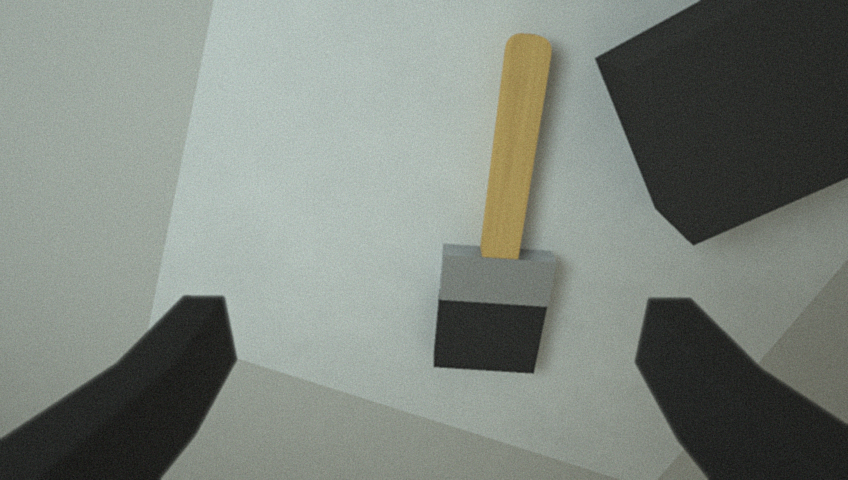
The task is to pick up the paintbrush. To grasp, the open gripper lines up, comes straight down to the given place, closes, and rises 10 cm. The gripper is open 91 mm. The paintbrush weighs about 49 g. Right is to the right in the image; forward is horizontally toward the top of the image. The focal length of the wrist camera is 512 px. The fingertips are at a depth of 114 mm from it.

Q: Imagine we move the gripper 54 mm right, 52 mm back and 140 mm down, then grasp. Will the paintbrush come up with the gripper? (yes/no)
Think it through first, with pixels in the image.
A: Open fingertips: [450, 254] and [629, 255]
Their height above the table: 5 mm
Way in: a finger hits the paintbrush at [443, 254].
Answer: no
